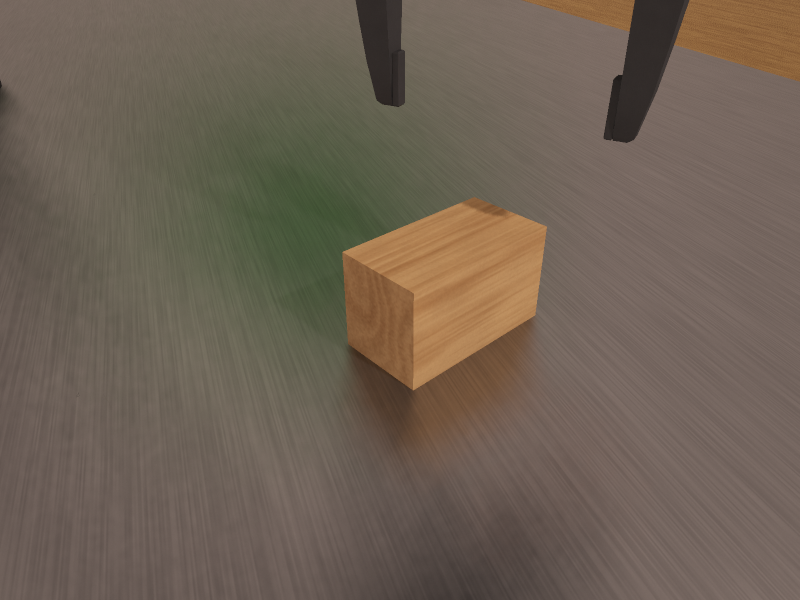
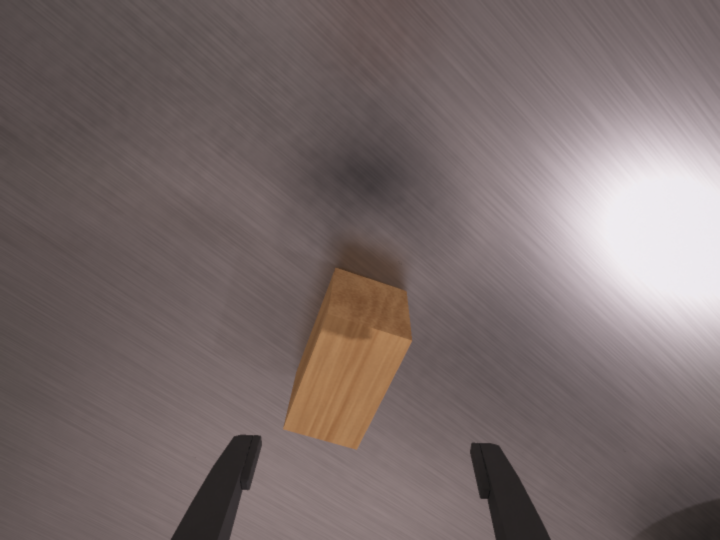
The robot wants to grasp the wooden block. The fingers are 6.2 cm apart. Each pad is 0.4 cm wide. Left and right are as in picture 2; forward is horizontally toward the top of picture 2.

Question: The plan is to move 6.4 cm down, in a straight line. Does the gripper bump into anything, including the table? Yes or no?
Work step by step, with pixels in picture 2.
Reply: Path of the gripper's tip: (365, 442) to (368, 321)
Height above the table: 7.0 cm to 0.6 cm
Nothing is in the way.
Answer: No

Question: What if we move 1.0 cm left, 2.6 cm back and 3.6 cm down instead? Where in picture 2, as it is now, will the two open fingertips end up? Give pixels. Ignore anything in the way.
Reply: (261, 414) and (419, 420)

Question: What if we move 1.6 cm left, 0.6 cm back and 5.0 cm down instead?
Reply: (250, 350) and (405, 355)

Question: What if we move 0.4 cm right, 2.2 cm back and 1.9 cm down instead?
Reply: (290, 441) and (464, 447)

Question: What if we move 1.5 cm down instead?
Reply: (272, 402) and (461, 408)

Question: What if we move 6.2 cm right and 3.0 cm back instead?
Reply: (459, 510) and (652, 517)

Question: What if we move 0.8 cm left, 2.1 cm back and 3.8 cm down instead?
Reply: (269, 401) and (427, 406)
